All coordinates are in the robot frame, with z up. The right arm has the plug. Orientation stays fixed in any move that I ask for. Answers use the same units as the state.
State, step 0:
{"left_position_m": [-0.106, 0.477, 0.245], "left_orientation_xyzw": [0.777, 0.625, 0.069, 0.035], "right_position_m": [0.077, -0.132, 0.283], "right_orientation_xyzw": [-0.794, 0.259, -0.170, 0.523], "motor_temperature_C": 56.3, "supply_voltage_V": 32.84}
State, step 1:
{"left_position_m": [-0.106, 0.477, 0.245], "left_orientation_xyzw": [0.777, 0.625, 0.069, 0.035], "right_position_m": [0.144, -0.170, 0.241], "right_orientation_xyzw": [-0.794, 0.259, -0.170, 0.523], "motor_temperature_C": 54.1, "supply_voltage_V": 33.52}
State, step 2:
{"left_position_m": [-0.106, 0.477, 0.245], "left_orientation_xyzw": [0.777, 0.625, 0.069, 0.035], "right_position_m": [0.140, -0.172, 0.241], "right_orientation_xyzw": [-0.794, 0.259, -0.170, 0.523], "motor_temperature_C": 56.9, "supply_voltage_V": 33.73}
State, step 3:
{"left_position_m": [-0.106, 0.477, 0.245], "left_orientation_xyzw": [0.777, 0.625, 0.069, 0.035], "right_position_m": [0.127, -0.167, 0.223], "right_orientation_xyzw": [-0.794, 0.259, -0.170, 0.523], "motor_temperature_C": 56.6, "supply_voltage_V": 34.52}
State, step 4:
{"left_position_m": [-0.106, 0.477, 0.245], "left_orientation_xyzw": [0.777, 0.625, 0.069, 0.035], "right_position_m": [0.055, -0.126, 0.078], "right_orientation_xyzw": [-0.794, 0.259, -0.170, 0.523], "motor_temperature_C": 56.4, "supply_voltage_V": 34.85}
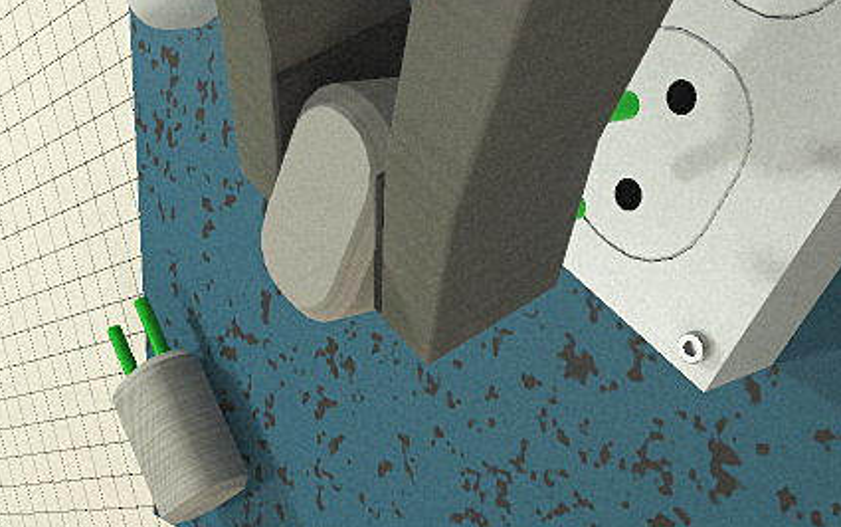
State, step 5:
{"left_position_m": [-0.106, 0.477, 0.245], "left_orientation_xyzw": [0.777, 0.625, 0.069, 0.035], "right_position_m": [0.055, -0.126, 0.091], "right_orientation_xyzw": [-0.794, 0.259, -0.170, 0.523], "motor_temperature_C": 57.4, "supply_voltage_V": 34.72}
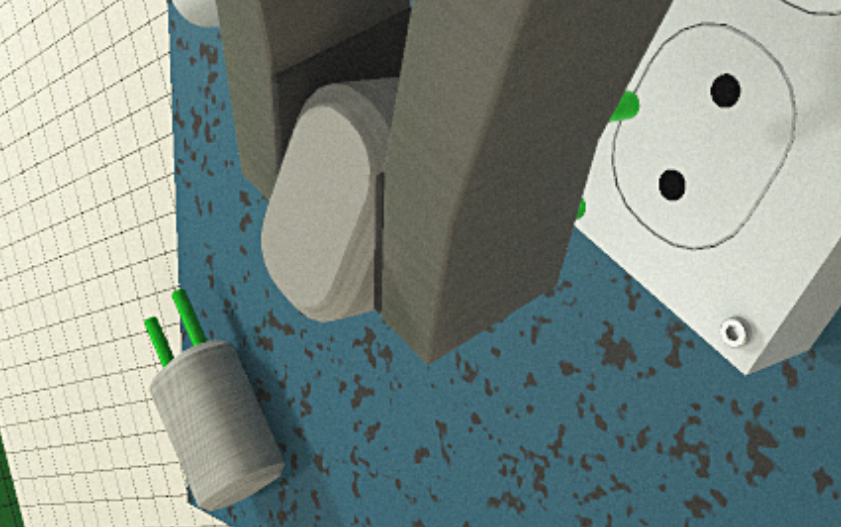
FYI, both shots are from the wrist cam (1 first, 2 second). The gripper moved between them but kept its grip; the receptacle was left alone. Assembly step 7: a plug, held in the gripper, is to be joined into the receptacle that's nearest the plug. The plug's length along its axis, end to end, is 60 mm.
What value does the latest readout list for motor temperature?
57.4 C
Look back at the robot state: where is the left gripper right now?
[-0.106, 0.477, 0.245]
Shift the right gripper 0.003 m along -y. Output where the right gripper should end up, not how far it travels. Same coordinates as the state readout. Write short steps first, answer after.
Now at [0.055, -0.126, 0.091]
Move by [0.000, -0.003, 0.000]
x: 0.055 + 0.000 = 0.055
y: -0.126 - 0.003 = -0.129
z: 0.091 + 0.000 = 0.091
=> [0.055, -0.129, 0.091]
